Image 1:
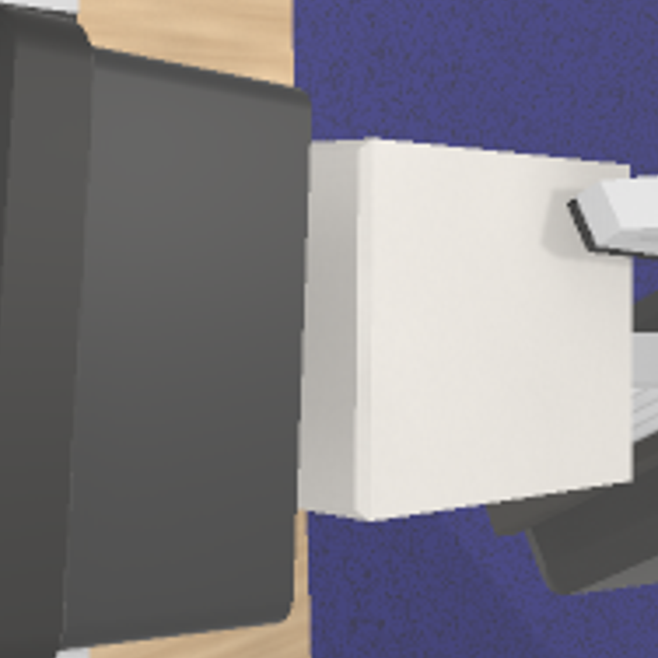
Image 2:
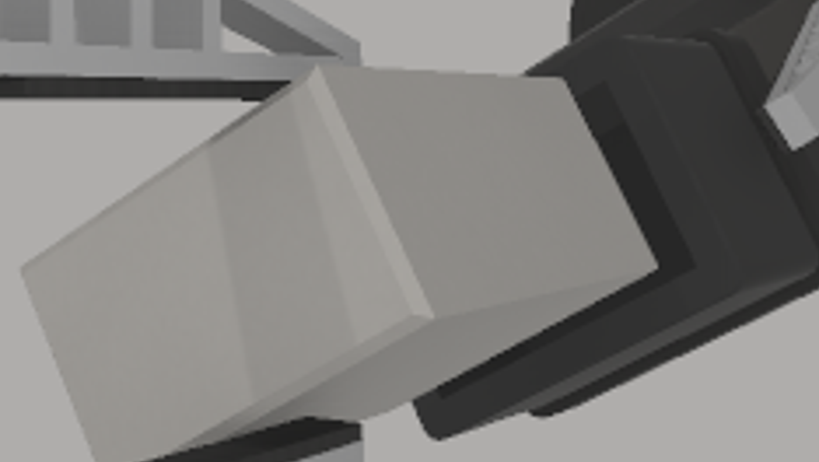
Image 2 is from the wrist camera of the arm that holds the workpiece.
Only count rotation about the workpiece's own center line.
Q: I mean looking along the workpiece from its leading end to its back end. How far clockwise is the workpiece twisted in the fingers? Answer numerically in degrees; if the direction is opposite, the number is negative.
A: 29

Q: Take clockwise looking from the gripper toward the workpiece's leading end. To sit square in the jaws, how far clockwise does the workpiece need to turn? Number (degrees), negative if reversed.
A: 29
